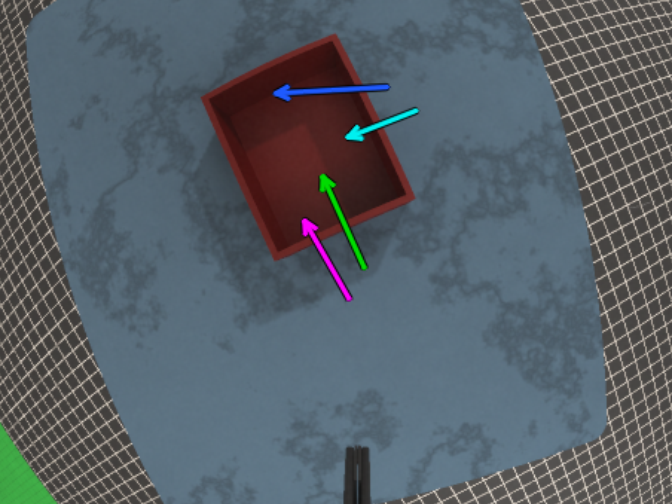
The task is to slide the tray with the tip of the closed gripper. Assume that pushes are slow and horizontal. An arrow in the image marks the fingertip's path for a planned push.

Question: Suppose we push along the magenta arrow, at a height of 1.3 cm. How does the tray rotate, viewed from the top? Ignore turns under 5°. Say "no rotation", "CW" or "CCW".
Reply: CW
